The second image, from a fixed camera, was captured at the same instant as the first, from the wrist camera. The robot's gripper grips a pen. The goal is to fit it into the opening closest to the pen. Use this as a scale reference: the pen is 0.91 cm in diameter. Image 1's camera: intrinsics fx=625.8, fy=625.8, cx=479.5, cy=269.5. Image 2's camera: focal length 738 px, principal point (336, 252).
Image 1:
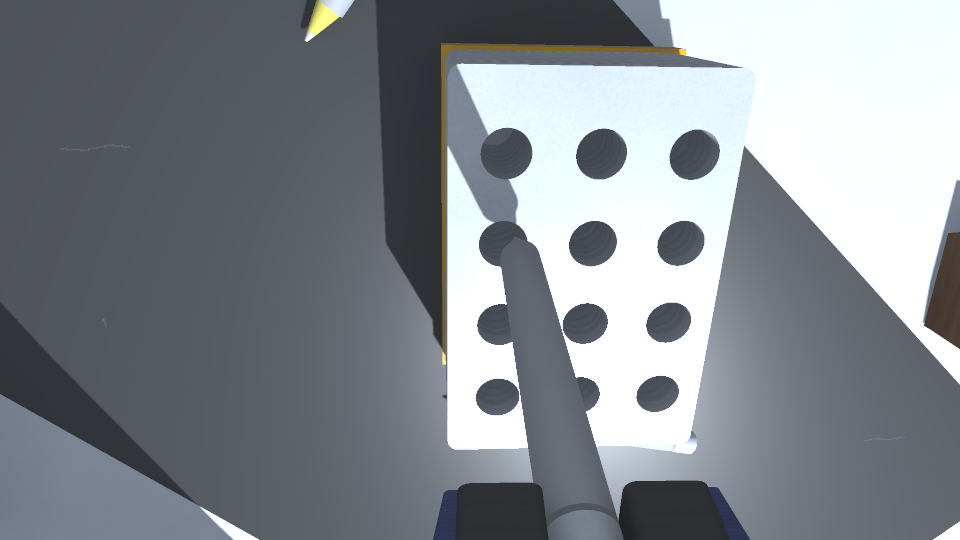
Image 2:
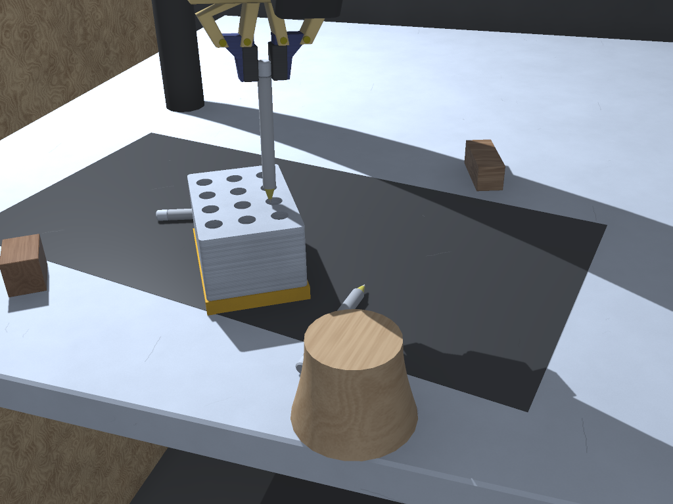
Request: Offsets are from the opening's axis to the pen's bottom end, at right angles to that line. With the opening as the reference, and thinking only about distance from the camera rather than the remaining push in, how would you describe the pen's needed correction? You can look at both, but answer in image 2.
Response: Further from the camera

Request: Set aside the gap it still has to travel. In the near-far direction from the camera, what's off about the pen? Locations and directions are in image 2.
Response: It's too near the camera.

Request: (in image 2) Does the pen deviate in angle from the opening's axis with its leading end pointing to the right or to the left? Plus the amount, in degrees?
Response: 1 degree left

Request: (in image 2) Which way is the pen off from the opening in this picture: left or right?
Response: left

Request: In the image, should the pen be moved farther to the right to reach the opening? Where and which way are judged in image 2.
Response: Yes

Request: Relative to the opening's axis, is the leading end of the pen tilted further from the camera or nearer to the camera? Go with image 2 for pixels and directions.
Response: Nearer
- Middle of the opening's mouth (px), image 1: (503, 244)
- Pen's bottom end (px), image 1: (515, 238)
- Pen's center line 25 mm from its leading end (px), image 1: (525, 284)
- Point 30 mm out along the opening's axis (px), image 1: (517, 297)
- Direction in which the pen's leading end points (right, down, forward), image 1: [-0.03, -0.42, 0.91]
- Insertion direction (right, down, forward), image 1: [-0.06, -0.39, 0.92]
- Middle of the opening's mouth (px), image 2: (274, 201)
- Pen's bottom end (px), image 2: (270, 202)
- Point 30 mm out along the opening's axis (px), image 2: (271, 161)
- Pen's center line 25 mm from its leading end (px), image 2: (268, 169)
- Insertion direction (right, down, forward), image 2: [0.02, 0.86, 0.52]
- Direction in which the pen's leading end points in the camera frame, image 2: [0.00, 0.88, 0.48]
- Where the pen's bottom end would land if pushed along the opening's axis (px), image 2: (270, 202)
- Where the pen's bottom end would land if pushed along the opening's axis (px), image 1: (515, 238)
